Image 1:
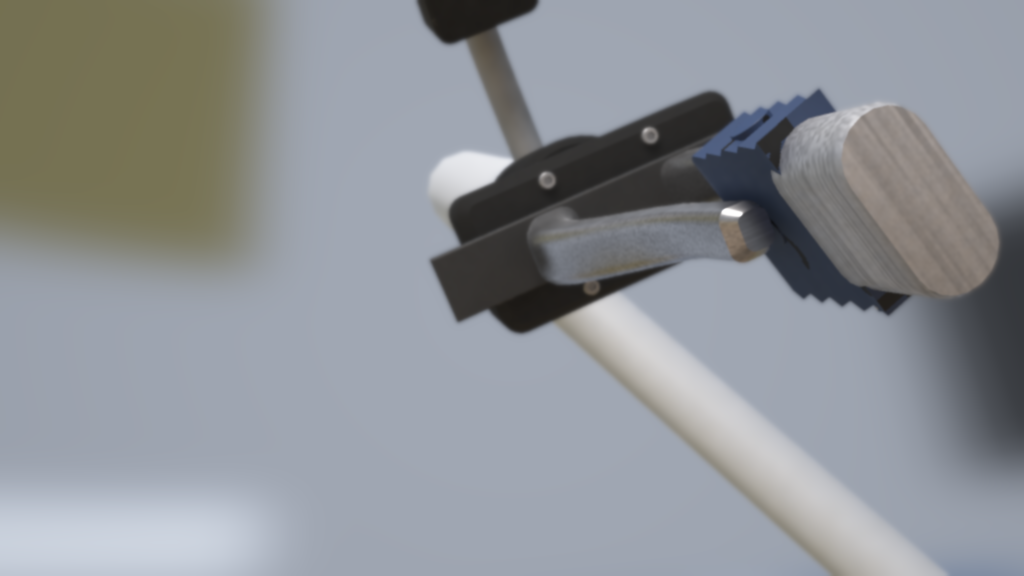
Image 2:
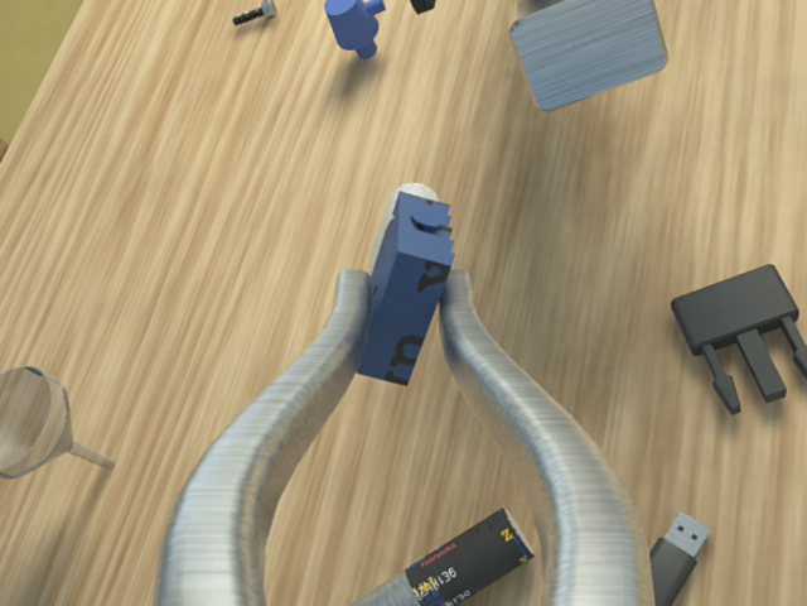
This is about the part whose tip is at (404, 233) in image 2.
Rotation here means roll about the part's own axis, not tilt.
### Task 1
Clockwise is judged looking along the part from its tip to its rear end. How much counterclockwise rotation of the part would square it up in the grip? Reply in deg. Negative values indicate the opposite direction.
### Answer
-17
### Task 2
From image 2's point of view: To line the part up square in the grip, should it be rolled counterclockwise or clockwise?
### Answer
Counterclockwise
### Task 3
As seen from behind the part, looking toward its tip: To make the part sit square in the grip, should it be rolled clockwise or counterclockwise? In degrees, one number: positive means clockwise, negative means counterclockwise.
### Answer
-17
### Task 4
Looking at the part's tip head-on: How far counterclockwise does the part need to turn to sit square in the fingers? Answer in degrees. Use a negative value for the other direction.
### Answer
-17
